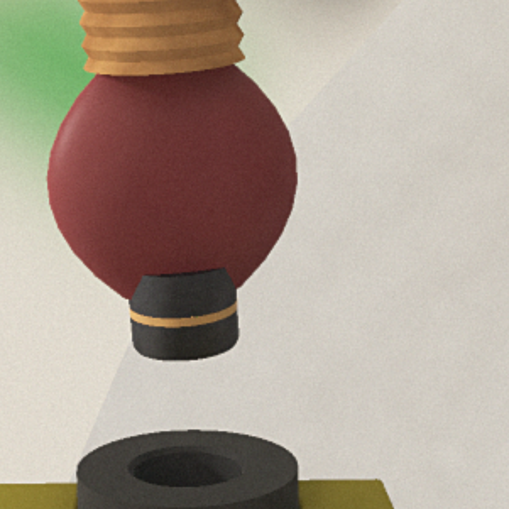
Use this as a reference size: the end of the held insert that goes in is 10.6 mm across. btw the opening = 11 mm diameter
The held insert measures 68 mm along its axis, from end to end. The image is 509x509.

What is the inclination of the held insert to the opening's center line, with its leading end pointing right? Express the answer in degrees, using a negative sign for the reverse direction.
3
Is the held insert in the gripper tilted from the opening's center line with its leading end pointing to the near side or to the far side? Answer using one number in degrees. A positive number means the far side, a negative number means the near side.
4
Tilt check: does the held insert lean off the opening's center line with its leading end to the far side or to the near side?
Far side
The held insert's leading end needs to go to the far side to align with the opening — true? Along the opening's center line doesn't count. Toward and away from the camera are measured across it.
No
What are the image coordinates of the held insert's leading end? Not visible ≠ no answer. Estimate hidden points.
(186,343)
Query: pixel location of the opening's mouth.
(187,465)
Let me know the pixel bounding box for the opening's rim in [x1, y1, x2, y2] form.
[133, 447, 241, 485]
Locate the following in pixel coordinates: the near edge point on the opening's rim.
(188,485)
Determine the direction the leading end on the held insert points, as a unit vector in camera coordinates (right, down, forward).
[0.06, 0.94, 0.34]
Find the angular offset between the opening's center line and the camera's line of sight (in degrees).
70
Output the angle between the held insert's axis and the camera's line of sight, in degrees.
71
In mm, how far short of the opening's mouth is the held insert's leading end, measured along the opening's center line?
12.3 mm
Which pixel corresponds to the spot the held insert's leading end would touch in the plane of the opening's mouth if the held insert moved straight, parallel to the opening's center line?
(188,460)
